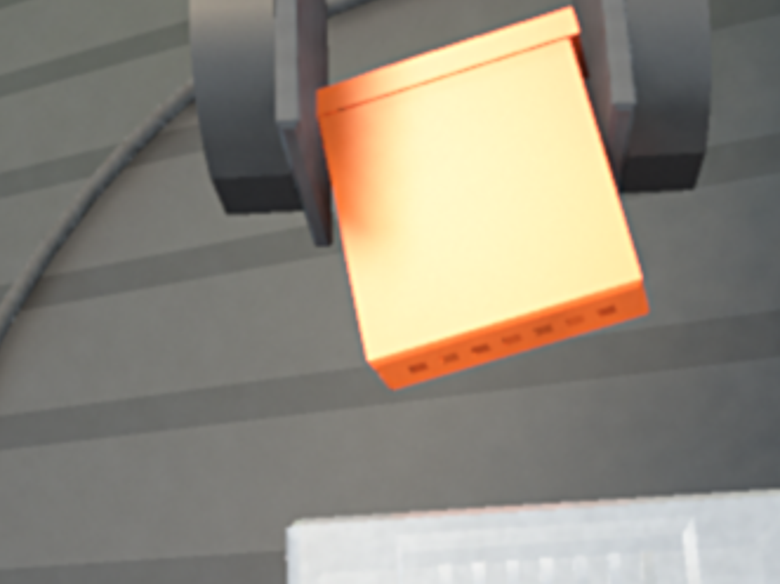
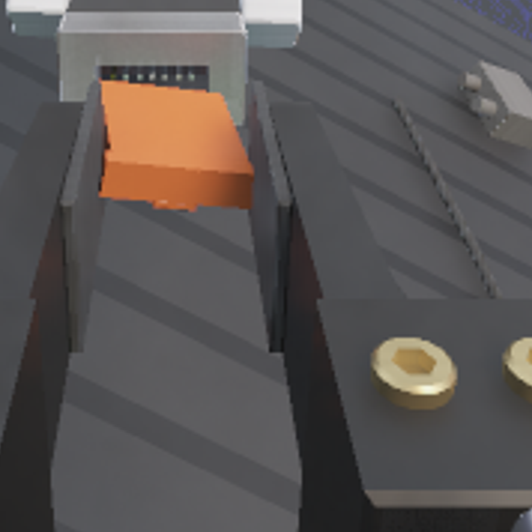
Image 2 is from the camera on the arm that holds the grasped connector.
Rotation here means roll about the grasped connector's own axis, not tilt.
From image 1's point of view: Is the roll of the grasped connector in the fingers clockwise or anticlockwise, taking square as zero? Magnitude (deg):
12.2° anticlockwise
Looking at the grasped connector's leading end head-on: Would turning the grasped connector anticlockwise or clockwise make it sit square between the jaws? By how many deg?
12.2° clockwise
